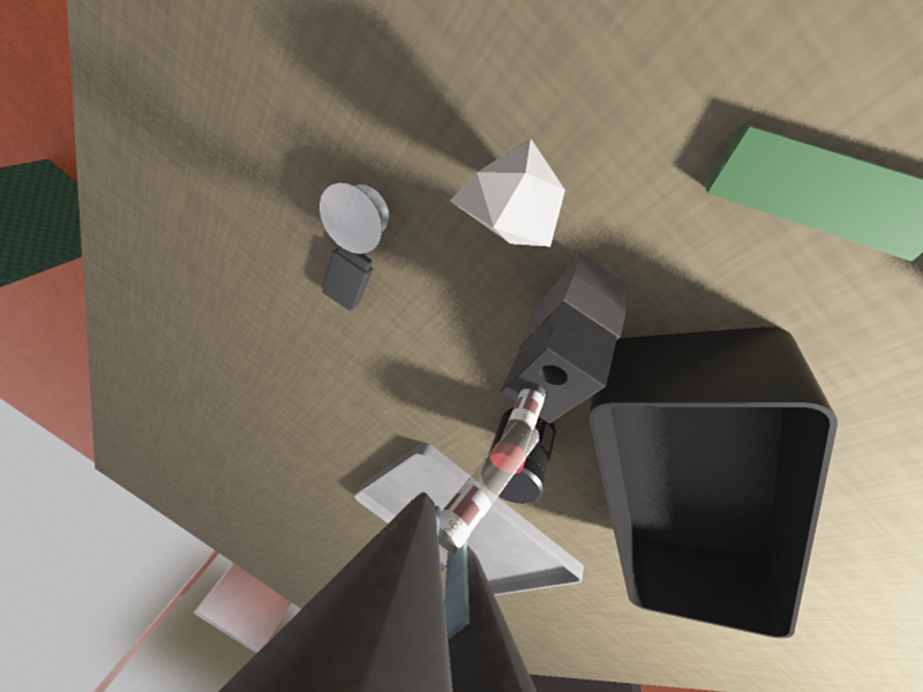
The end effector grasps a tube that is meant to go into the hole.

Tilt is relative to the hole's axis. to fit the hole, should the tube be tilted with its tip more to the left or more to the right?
left
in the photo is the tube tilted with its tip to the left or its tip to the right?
right
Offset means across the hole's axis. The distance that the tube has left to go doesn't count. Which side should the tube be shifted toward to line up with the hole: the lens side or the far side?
the lens side
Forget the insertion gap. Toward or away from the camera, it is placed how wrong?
Too far away from the camera
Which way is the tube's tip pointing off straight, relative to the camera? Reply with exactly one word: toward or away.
away
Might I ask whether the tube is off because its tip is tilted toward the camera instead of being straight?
No
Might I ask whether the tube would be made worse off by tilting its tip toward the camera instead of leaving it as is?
No
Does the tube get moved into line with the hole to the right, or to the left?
right
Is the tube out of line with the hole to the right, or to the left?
left
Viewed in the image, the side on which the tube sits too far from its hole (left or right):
Left
